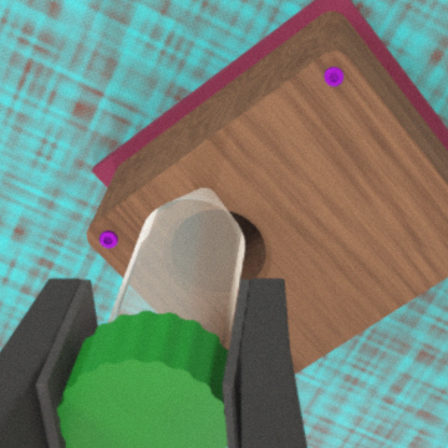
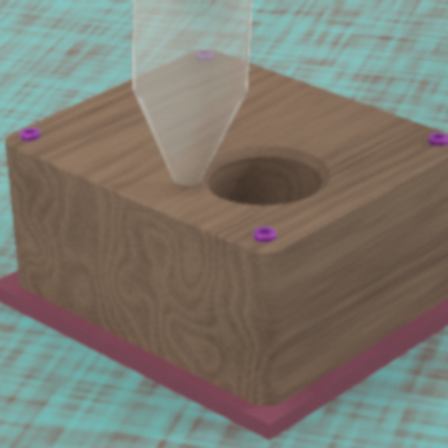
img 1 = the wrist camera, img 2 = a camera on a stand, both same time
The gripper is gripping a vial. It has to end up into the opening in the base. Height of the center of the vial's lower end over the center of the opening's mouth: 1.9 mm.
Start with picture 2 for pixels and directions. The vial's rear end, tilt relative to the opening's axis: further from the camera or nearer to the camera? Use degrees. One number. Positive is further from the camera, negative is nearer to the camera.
-1
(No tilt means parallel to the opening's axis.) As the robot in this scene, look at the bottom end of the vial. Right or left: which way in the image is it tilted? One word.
left
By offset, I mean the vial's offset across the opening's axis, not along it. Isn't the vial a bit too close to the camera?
Yes
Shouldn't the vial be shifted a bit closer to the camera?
No
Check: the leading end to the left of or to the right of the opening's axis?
left
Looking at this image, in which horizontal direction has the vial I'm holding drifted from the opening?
To the left.
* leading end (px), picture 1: (205, 198)
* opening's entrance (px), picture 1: (217, 255)
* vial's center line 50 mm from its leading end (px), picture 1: (171, 323)
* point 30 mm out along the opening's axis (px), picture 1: (204, 321)
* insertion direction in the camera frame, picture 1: [-0.02, -0.42, 0.91]
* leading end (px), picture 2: (187, 179)
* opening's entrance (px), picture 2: (264, 174)
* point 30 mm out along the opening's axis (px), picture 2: (263, 42)
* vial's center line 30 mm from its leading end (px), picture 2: (191, 45)
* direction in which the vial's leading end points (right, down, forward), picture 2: [-0.03, 0.80, 0.60]
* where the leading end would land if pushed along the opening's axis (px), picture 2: (187, 187)
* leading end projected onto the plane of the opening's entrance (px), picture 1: (205, 194)
